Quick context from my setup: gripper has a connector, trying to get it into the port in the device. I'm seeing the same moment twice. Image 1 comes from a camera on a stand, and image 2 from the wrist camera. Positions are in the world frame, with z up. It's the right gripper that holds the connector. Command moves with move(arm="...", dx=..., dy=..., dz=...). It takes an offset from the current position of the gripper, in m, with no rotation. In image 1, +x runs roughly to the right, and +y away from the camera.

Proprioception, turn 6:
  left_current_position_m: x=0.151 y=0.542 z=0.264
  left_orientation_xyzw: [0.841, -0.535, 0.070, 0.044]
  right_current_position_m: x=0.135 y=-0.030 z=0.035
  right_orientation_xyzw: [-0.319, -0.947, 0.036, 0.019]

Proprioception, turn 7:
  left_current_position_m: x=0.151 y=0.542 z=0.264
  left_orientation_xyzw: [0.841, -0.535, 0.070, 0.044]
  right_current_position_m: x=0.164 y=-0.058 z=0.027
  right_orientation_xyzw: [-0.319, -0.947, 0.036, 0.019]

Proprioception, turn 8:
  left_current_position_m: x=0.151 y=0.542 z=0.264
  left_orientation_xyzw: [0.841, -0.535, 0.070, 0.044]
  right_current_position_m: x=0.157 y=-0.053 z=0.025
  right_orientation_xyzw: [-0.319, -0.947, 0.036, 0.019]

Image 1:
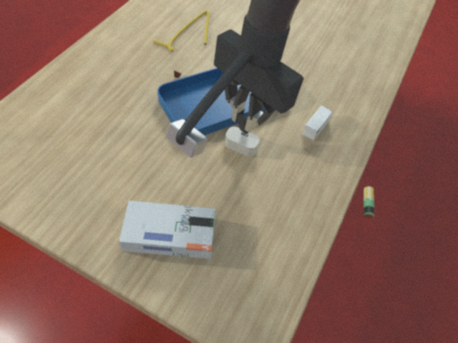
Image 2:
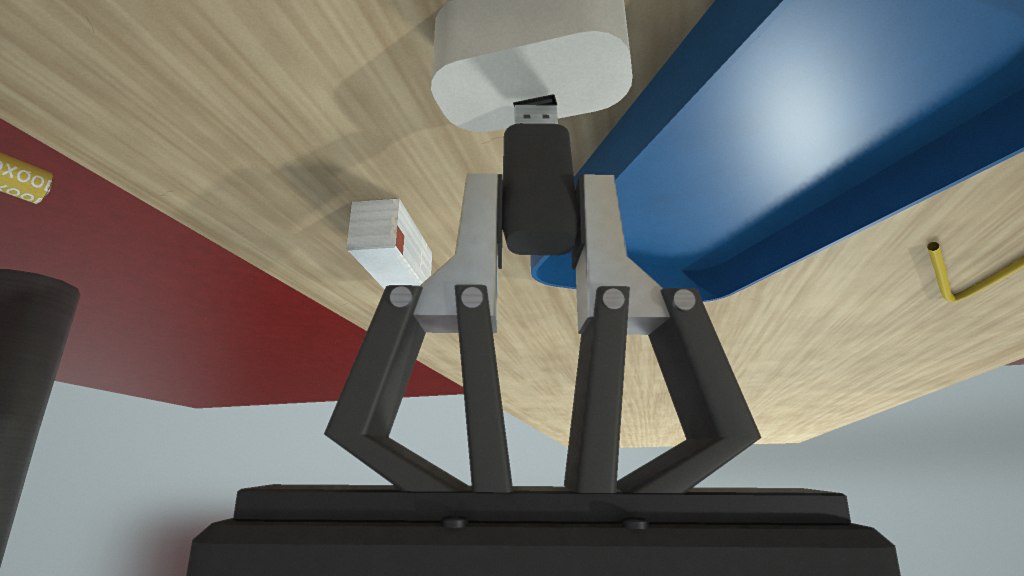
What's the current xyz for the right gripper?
x=0.157 y=-0.053 z=0.025
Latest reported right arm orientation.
[-0.319, -0.947, 0.036, 0.019]
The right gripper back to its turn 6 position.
move(arm="right", dx=-0.022, dy=0.023, dz=0.010)
